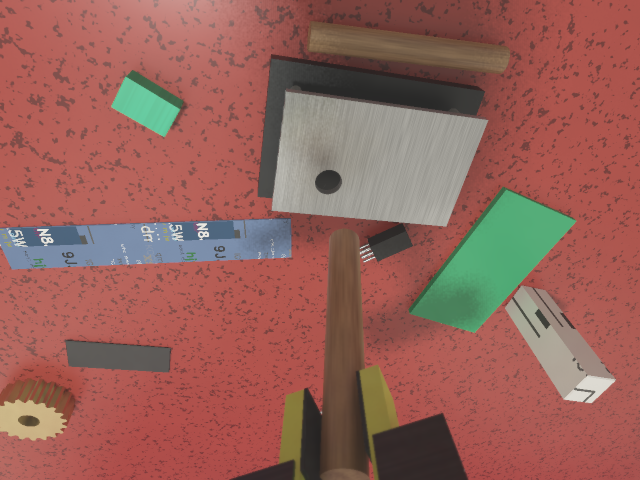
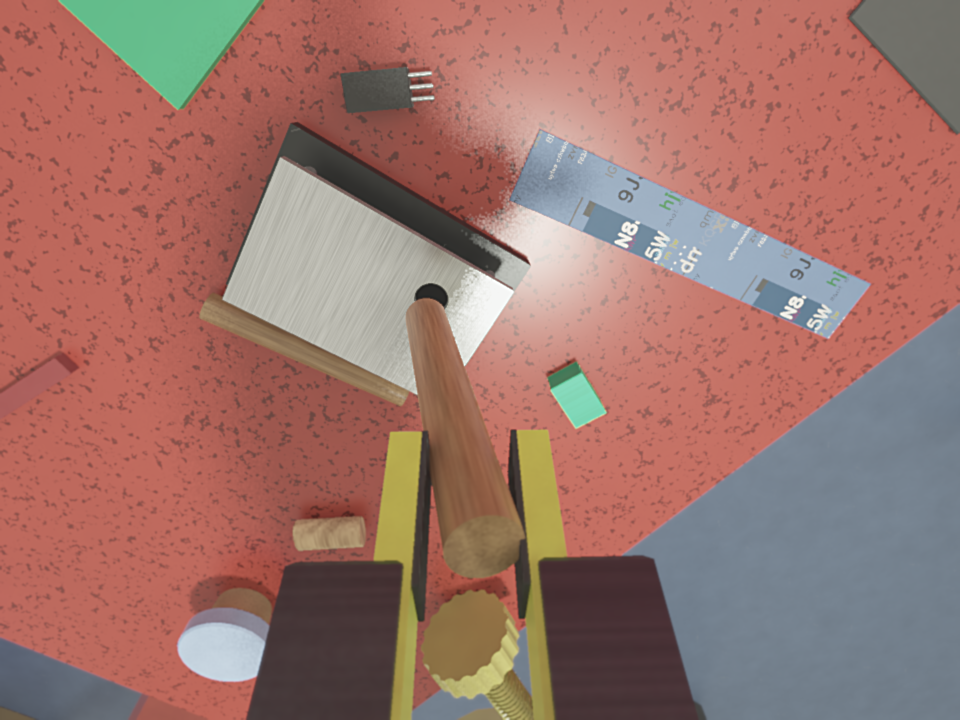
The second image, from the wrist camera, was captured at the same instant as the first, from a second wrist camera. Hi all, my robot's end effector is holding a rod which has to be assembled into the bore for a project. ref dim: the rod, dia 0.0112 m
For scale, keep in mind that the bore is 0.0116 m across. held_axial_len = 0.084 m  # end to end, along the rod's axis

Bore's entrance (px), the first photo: (328, 182)
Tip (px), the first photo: (344, 240)
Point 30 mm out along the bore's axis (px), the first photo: (338, 220)
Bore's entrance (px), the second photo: (431, 299)
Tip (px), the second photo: (425, 317)
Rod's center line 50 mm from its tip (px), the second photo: (450, 414)
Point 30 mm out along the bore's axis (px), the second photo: (425, 336)
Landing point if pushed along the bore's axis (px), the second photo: (432, 278)
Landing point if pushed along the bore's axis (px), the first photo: (332, 196)
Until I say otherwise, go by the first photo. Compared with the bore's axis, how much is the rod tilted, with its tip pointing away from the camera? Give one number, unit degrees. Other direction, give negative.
-2
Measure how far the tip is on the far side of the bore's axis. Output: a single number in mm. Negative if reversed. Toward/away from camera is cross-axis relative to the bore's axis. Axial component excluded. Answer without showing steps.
+7.2
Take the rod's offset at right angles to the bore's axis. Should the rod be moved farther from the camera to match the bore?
No
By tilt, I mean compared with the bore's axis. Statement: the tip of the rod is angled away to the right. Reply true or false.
true
